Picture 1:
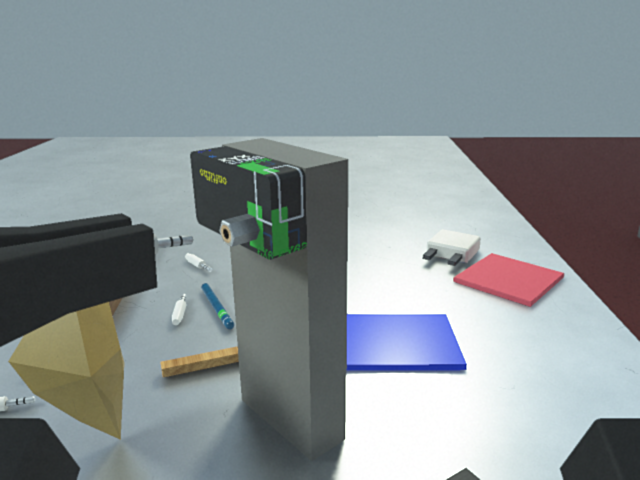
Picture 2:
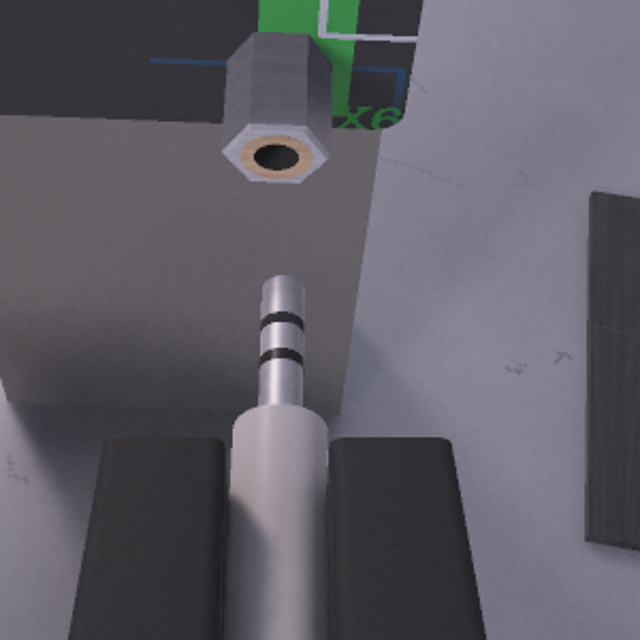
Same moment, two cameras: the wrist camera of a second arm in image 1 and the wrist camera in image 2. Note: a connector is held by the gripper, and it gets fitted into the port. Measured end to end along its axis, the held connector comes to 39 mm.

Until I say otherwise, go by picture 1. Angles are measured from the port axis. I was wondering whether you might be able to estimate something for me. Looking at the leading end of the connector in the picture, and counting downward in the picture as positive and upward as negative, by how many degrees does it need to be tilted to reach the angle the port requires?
-7°
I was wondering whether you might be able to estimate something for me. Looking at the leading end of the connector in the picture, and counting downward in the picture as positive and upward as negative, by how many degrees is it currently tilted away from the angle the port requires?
+7°
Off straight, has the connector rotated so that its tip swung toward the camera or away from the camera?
Away from the camera
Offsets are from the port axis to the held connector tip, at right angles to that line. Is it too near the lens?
Yes
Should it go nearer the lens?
No
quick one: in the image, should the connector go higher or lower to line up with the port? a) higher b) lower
b
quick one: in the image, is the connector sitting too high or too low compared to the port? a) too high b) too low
a
